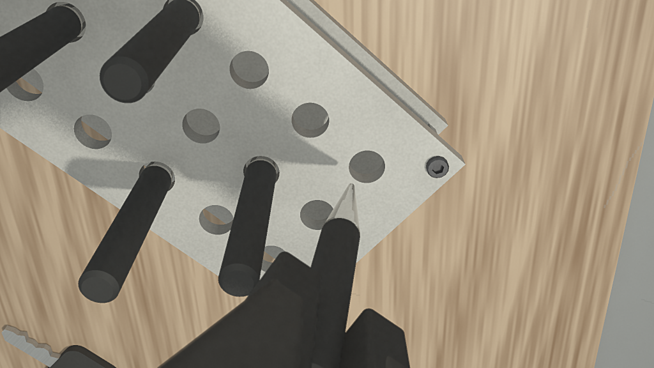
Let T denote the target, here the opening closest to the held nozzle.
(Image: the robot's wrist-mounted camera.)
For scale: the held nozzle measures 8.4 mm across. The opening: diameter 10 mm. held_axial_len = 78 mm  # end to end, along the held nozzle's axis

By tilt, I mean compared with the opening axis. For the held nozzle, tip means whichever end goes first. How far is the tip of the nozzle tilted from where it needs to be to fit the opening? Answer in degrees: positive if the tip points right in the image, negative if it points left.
+5.9°
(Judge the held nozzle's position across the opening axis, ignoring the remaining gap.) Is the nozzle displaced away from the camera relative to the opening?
No
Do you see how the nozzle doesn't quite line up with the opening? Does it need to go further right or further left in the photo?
It needs to go further right.
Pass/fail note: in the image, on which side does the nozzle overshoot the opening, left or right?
Left
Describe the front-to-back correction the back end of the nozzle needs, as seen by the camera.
Leaning away from the camera
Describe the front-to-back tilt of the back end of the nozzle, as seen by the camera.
Leaning toward the camera
